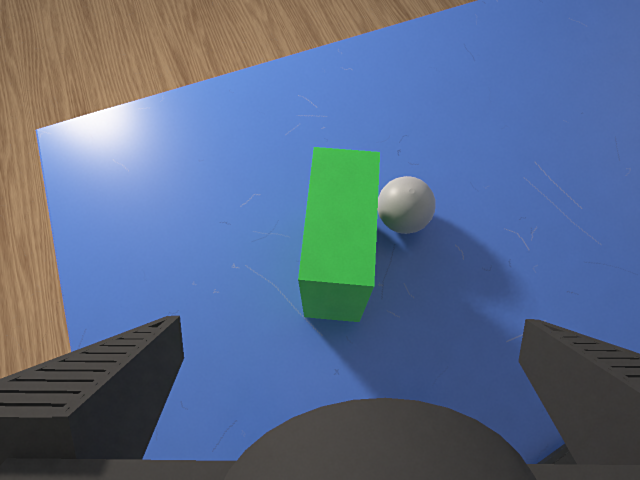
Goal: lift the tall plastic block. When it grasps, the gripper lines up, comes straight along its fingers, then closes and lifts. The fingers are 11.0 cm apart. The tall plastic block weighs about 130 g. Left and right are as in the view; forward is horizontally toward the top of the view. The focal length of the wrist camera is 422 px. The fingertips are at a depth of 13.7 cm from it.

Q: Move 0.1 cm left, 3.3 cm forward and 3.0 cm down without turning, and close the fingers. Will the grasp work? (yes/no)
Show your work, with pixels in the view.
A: Open fingertips: [212, 268] and [474, 271]
Their height above the table: 6.8 cm
Way in: clear.
The fingers overlap it by 0.7 cm from their tips.
Width at the pads: 3.0 cm
Once gripped, the pads press on it head-on.
Weight: about 130 g
Center of mass: [338, 242]
The pads can hold that.
Answer: yes
